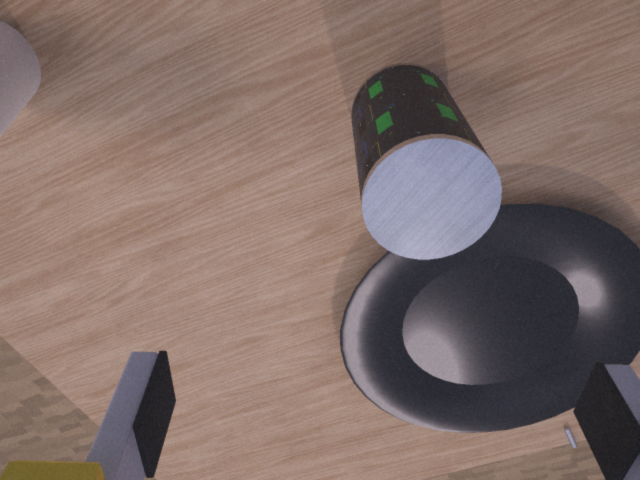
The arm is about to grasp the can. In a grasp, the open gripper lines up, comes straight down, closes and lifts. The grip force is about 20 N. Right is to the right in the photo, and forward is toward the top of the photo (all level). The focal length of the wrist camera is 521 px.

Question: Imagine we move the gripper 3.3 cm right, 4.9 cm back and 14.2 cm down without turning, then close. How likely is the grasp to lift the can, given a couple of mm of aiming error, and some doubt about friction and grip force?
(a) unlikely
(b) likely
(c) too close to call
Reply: a
